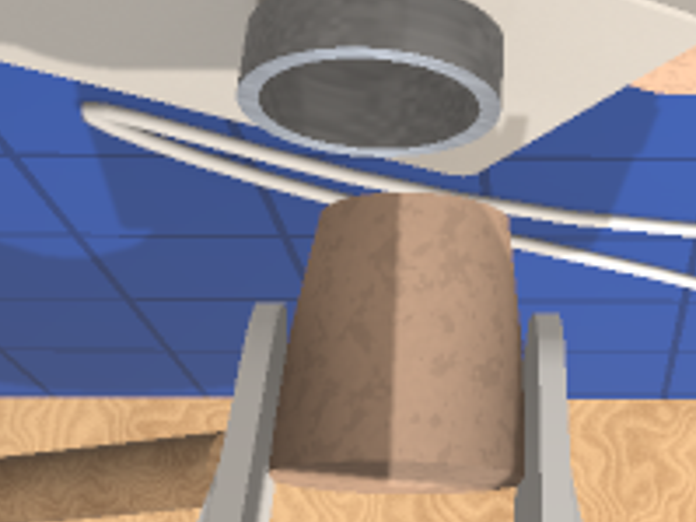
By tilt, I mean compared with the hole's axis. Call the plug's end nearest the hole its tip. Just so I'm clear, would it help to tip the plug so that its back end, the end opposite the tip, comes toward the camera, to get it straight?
Yes
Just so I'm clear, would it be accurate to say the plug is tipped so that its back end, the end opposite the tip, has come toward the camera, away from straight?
No
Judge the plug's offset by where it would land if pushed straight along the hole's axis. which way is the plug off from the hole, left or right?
right
